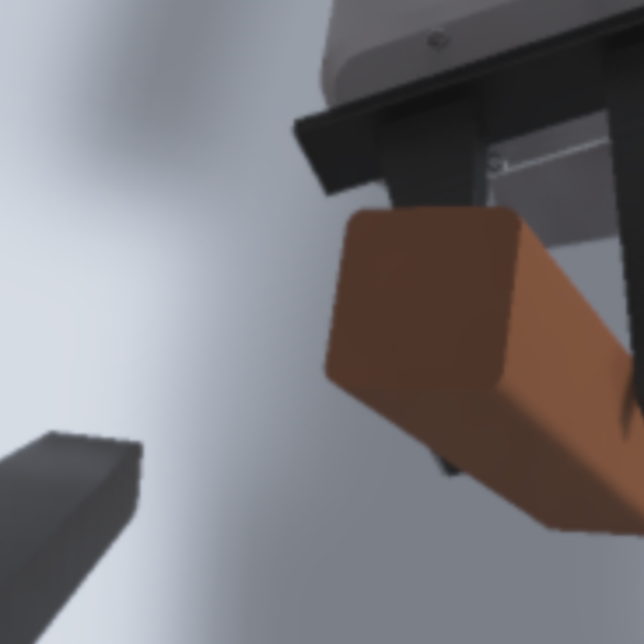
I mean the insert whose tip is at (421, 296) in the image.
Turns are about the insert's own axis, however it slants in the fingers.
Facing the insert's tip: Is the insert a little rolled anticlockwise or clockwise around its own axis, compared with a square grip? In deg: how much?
clockwise, 17.3°
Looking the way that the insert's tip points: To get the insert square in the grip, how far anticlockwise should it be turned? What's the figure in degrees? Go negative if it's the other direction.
-17.3
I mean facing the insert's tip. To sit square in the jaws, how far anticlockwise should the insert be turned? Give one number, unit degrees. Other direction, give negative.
17.3
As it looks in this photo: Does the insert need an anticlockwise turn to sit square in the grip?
yes
